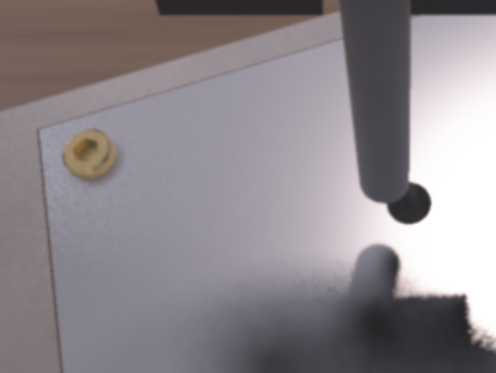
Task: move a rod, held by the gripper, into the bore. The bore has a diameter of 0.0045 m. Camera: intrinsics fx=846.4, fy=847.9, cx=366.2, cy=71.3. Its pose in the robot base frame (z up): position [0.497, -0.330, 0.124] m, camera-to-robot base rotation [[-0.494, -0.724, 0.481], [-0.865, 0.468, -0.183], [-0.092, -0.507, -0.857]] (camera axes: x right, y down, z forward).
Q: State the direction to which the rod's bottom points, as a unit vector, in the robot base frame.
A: [0.01, 0.06, -1.00]
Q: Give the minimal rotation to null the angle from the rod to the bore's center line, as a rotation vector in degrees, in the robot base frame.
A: [-3, 0, 0]
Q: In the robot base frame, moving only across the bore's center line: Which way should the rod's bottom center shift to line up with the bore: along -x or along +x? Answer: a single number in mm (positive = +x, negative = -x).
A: 1
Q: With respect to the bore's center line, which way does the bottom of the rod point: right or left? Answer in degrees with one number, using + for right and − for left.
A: -3
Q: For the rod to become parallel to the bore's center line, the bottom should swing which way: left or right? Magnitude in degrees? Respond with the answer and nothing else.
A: Right, 3°
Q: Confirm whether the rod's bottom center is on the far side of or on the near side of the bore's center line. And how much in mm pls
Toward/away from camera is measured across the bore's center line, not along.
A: Near side, 2 mm
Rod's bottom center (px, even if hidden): [384, 183]
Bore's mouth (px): [409, 203]
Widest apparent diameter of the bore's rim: 46 px
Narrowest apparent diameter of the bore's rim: 43 px
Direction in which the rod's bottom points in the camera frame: [0.04, 0.53, 0.85]
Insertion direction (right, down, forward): [0.09, 0.51, 0.86]
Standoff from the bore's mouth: 11 mm
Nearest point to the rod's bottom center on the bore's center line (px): [403, 157]
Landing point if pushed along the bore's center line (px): [392, 226]
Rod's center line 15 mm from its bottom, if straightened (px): [368, 98]
